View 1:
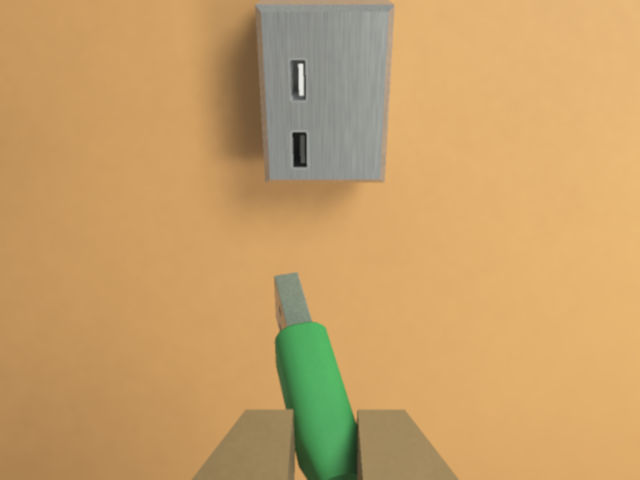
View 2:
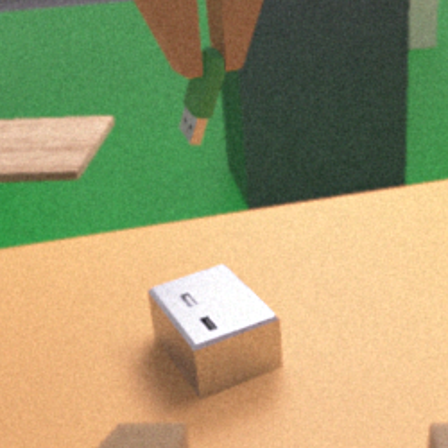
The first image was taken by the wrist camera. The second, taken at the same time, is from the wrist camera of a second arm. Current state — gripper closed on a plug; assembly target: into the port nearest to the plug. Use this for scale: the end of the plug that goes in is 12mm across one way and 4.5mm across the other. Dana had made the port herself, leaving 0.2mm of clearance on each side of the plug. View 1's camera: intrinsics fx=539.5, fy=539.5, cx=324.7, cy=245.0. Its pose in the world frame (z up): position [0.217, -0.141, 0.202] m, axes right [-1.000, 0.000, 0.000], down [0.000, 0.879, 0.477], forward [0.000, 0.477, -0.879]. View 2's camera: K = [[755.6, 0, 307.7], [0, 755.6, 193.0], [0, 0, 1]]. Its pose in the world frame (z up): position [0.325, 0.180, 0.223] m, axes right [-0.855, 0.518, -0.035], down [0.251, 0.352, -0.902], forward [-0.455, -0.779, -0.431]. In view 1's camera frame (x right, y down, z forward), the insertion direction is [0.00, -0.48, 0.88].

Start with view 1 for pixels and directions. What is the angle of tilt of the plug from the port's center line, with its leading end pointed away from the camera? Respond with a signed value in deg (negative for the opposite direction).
-15
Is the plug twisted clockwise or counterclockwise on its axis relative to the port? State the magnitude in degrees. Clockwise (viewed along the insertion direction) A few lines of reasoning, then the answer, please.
Across its leading end, its midline runs from (274, 296) to (297, 292)
Matched to the port, that would run from (274, 296) to (297, 292)
So it's rolled about 0°
=> 0°
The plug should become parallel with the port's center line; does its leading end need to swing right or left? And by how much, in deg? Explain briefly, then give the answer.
Leading end at (286, 294)
30 mm back along its center line: (326, 443)
If it were straight, that would be at (272, 413)
The difference has a component of 58.9 px right
At about 6.87 px/mm, that's 58.9 / 6.87 = 8.6 mm
Its rear end leans asin(8.6 / 30) = 17° that way, so its leading end points left
=> 17° right
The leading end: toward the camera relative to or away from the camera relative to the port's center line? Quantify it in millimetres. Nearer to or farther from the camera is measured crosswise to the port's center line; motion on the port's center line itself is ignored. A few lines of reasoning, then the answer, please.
View 1: leading end at (286, 294), port at (299, 150)
View 2: leading end at (189, 136), port at (208, 323)
Let g be the gap along the axis, d the offset away from view 1's camera, and s the offset to the right in view 1
s ≈ 0.9 mm
In view 1 it looks 26.9 mm out along the axis: 0.32 g + 0.95 d - 0.01 s = 26.9
In view 2 it looks 73.4 mm out along the axis: 0.82 g - 0.55 d + 0.13 s = 73.4
Solving: g = 88.4 mm, d = -1.5 mm
=> 1.5 mm toward
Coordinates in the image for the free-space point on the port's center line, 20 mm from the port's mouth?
(297, 171)
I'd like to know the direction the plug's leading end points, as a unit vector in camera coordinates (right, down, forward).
[-0.25, -0.69, 0.68]
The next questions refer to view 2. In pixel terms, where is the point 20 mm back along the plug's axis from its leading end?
(202, 91)
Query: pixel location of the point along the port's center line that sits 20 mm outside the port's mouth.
(204, 285)
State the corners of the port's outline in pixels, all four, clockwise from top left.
(198, 318), (207, 315), (219, 328), (209, 332)
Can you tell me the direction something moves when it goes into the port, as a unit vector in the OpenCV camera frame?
[0.04, 0.90, 0.43]
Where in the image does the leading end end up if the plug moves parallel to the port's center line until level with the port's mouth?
(209, 321)
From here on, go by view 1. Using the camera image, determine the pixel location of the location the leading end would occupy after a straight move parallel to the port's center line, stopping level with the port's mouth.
(303, 146)
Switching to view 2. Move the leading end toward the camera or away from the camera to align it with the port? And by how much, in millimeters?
1.5 mm toward
